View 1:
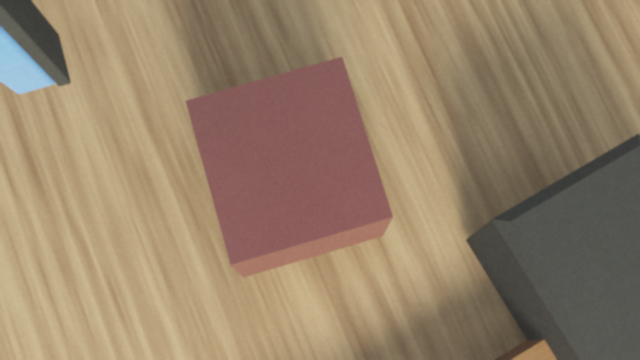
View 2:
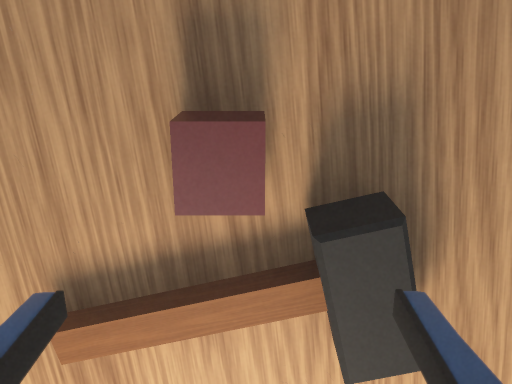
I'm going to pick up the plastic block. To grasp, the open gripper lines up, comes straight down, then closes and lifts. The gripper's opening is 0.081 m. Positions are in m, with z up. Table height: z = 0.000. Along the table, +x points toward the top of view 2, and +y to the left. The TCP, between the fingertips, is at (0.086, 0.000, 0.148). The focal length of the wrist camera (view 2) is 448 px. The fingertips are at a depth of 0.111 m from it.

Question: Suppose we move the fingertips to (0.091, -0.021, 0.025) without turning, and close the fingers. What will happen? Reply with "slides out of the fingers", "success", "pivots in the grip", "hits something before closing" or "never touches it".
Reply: hits something before closing

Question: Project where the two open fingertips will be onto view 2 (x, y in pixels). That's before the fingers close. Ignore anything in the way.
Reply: (205, 162) and (366, 162)

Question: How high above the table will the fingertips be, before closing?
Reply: 0.025 m
